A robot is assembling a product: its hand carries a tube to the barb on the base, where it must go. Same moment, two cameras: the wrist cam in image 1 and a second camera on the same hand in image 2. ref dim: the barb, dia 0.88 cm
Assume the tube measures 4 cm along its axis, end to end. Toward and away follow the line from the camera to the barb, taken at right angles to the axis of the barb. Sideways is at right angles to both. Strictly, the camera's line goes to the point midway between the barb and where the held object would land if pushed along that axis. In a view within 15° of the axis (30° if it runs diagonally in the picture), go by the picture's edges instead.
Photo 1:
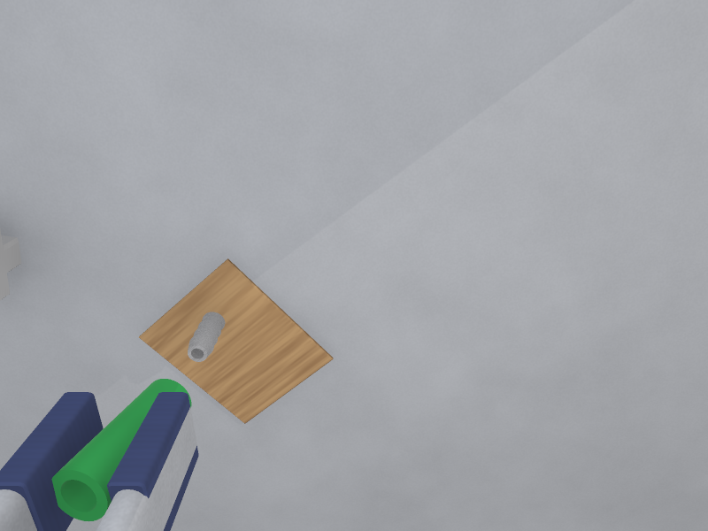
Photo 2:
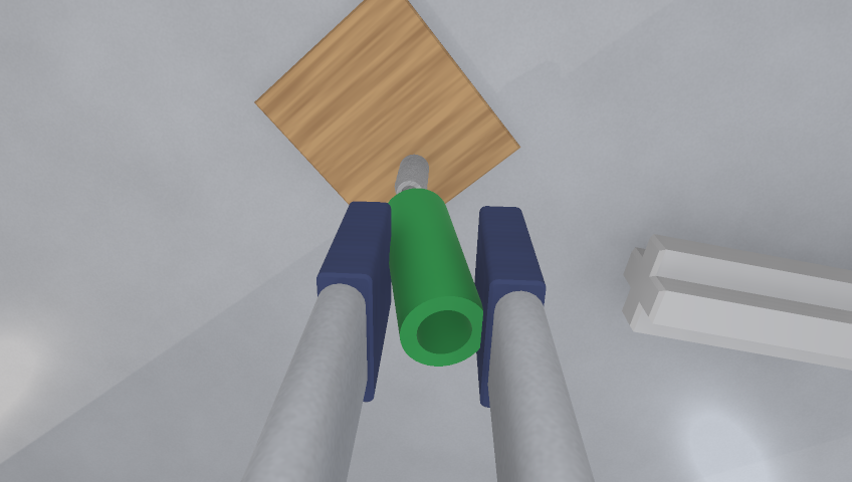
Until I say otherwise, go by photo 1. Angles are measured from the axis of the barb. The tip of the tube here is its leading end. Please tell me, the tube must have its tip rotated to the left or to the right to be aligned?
To the left.
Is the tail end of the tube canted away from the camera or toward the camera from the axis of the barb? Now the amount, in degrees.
0.3 deg toward
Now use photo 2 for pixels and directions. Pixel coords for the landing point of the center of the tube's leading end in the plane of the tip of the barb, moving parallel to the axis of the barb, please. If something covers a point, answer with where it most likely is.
[419, 186]
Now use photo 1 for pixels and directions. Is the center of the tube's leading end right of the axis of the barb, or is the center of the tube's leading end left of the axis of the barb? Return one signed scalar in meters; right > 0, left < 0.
-0.0012
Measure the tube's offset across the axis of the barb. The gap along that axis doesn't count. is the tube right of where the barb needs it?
no
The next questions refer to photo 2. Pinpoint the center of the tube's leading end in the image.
[415, 217]
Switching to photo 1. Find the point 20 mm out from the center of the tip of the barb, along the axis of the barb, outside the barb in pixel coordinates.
[178, 390]
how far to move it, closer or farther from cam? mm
closer, 3.1 mm
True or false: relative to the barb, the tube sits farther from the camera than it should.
True
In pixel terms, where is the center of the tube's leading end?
[169, 399]
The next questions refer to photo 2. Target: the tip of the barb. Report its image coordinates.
[409, 193]
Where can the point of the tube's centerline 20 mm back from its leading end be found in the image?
[427, 265]
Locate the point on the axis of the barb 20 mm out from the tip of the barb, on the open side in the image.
[404, 222]
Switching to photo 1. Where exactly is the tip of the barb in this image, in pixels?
[197, 353]
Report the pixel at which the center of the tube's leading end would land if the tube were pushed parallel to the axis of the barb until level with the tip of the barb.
[190, 358]
